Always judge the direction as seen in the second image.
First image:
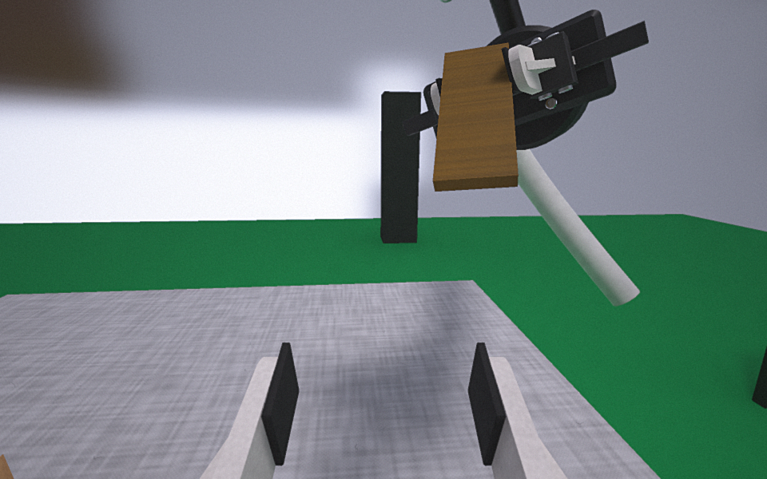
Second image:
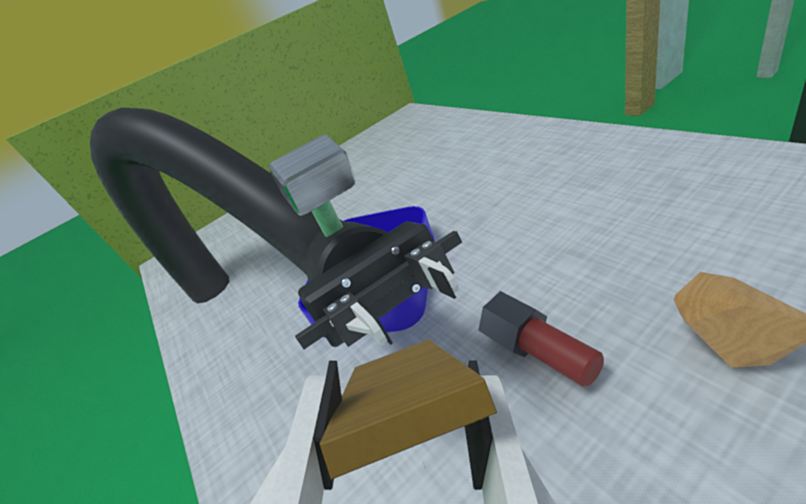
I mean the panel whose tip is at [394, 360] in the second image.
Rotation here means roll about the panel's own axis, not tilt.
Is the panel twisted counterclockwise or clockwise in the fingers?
Counterclockwise
